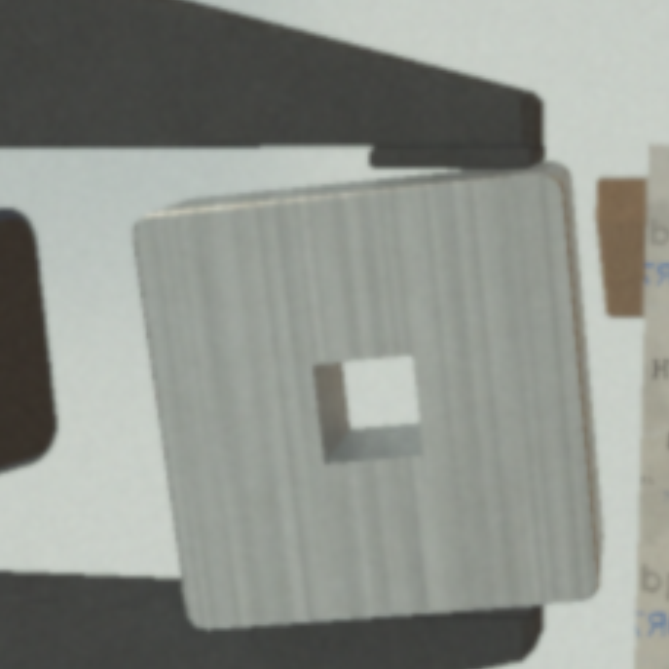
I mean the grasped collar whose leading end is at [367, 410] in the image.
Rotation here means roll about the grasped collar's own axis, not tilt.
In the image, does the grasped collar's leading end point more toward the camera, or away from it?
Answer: Toward
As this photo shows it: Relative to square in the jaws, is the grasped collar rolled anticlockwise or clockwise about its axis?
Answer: Anticlockwise
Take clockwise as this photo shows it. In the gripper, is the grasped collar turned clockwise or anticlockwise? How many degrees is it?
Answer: Anticlockwise, 5.4°
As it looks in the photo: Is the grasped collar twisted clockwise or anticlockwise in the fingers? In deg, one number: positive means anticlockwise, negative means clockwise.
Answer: 5.4
